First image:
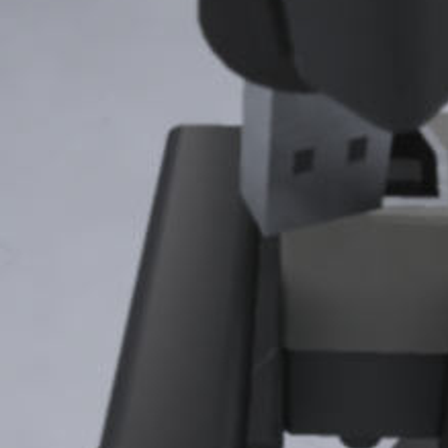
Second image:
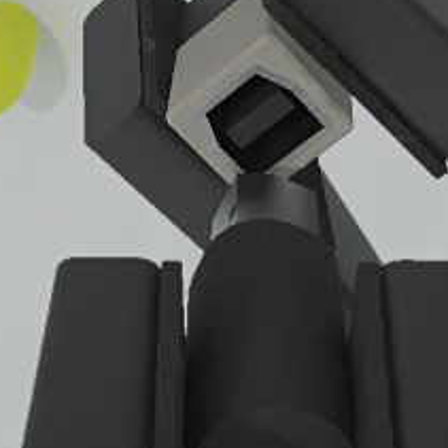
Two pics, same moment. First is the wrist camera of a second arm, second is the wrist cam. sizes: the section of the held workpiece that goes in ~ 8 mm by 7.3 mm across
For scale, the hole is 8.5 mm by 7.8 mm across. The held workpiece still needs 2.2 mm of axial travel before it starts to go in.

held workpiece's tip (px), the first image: (302,188)
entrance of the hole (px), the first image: (375,160)
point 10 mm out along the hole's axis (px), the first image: (382,38)
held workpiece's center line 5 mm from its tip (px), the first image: (306,127)
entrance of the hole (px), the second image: (259,124)
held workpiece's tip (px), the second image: (260,210)
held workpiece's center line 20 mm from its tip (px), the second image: (265,338)
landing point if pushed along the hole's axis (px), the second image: (261,198)
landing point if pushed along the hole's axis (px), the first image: (301,214)
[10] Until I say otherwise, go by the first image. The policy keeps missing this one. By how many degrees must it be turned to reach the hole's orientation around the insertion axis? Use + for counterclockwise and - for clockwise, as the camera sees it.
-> -24°
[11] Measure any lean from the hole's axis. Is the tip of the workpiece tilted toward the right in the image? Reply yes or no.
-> no
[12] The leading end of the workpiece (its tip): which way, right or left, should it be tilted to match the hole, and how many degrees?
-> Right, 3°
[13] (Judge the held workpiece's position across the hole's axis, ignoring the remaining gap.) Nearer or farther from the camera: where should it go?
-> farther
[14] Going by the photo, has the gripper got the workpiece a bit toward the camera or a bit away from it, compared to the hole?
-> A bit toward the camera, 5.8 mm.
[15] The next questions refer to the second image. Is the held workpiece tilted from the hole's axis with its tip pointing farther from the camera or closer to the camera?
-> farther
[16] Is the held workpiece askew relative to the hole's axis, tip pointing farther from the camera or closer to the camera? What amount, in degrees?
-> 2° farther
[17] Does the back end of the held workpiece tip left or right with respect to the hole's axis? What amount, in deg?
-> 2° right
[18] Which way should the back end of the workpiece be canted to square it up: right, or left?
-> It should be canted left.
